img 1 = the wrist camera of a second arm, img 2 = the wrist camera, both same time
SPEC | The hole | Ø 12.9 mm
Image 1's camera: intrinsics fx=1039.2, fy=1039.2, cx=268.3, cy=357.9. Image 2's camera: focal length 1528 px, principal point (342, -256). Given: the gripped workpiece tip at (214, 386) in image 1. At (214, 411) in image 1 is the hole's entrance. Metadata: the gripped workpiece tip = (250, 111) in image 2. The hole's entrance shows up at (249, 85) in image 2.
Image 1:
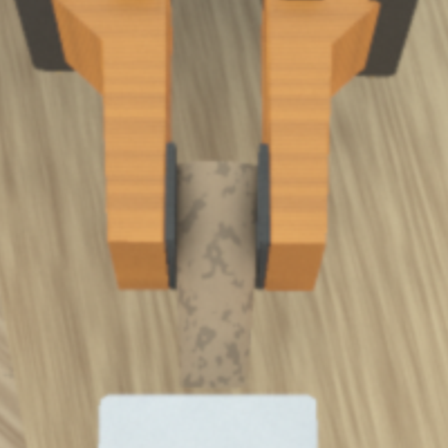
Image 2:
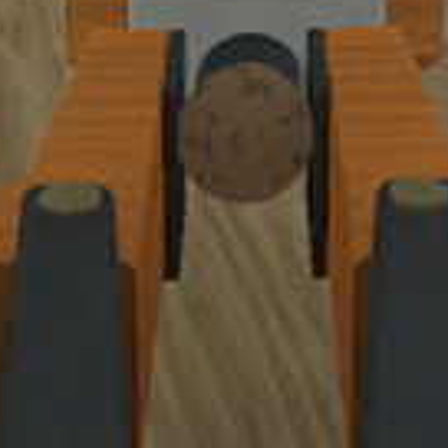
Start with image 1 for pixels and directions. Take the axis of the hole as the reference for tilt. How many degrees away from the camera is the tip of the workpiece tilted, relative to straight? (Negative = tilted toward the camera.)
16°
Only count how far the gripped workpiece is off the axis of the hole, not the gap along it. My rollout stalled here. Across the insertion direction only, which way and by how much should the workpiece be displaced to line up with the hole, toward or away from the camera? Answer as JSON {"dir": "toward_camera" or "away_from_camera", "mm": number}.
{"dir": "toward_camera", "mm": 1.6}
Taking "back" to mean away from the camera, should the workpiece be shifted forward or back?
forward
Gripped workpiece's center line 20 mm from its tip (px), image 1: (216, 256)
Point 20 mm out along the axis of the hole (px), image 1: (214, 286)
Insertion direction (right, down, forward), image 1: [0.01, 0.97, -0.25]
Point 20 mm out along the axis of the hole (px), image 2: (250, 148)
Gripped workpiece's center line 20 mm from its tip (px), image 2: (247, 123)
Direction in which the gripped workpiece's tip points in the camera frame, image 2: [-0.05, 0.17, 0.98]
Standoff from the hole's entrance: 4.3 mm
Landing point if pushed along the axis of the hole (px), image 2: (250, 98)
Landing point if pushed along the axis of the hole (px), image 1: (214, 413)
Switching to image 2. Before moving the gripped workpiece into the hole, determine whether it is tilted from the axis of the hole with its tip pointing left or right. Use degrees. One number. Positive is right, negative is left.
1
